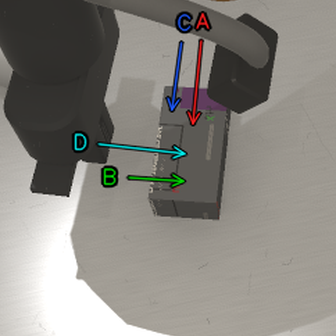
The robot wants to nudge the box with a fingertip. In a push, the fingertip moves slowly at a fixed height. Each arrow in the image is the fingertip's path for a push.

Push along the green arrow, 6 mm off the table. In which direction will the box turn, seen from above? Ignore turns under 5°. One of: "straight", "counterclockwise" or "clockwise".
counterclockwise

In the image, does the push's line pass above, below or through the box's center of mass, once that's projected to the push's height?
Below it

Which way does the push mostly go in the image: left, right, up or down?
right

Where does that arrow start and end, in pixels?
From (128, 177) to (183, 181)
